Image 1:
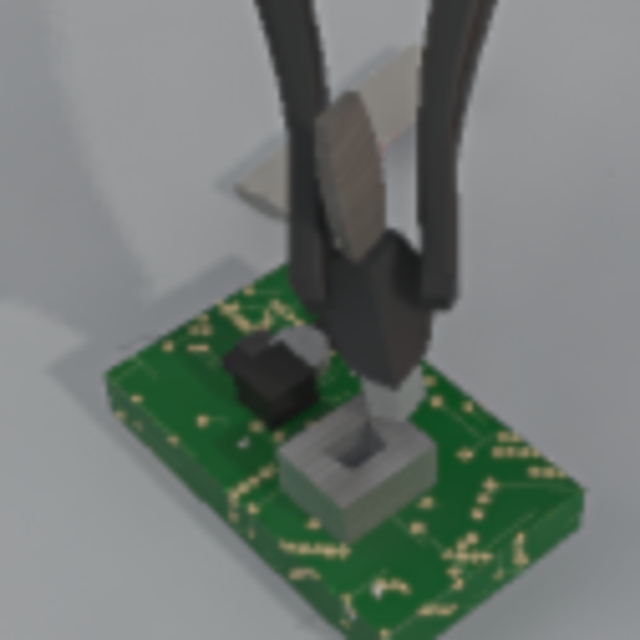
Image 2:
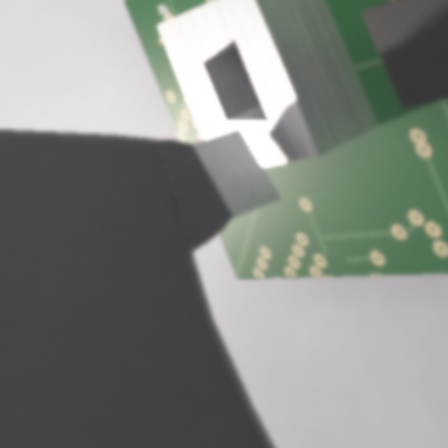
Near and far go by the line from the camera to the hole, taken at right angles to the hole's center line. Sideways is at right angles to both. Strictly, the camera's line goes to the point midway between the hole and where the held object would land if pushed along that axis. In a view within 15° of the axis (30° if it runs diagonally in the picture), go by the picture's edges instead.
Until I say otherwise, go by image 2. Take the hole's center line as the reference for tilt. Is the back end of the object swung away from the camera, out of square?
No
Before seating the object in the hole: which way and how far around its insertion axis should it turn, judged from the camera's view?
clockwise 15.6°
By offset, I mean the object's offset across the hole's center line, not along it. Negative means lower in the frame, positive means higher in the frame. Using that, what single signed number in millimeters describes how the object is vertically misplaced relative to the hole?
-7.1 mm
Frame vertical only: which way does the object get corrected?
Toward the top
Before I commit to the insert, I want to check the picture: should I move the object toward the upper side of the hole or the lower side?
Move it toward the upper side in the picture.
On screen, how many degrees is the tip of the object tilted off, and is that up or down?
4.4°, down
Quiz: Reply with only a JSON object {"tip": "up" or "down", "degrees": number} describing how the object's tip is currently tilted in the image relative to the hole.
{"tip": "down", "degrees": 4.4}
